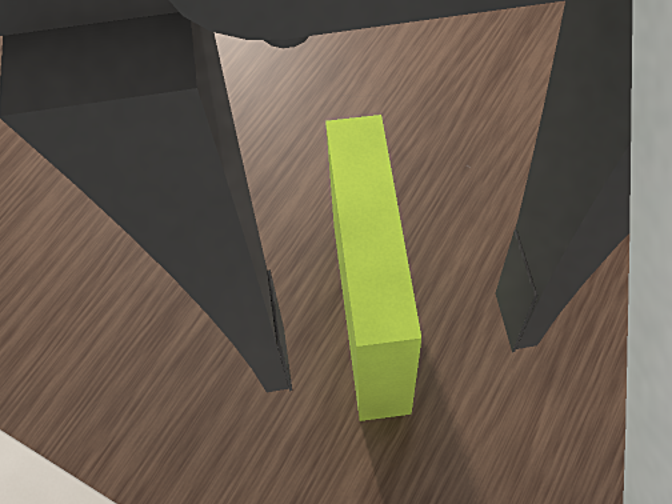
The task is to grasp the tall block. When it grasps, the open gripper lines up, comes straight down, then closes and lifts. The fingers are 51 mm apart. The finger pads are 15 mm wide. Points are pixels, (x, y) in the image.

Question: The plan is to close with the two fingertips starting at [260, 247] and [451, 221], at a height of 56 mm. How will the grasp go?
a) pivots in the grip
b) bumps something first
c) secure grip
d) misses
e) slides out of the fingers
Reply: c
